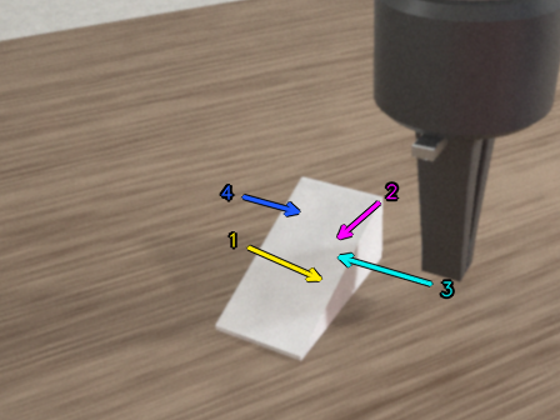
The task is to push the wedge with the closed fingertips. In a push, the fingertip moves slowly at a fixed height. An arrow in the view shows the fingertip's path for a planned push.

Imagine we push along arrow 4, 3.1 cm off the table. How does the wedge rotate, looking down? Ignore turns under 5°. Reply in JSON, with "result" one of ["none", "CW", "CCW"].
{"result": "CW"}
